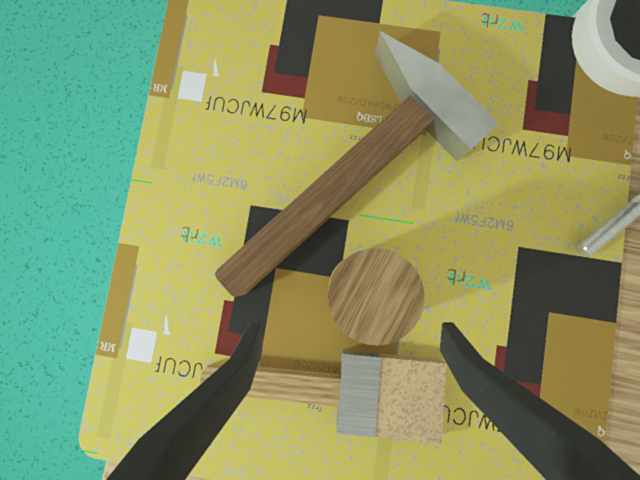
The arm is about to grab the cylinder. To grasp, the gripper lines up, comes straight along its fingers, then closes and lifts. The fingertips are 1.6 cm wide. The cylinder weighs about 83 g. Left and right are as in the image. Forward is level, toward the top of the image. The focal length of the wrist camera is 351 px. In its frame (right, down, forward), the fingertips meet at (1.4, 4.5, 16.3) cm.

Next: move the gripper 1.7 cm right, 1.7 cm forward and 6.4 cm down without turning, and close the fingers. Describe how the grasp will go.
It's held firmly, and lifts cleanly.

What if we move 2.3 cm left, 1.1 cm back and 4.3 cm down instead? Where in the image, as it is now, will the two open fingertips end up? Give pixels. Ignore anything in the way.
(235, 342) and (377, 342)

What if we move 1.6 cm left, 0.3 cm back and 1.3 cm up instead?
(220, 350) and (413, 349)

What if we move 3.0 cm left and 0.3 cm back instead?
(198, 343) and (375, 342)

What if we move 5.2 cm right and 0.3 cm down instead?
(372, 337) and (550, 336)

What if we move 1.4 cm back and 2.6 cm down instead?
(270, 354) and (426, 354)

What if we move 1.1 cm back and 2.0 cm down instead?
(268, 351) and (429, 351)

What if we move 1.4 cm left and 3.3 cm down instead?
(247, 326) and (396, 325)

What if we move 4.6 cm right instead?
(360, 338) and (541, 337)
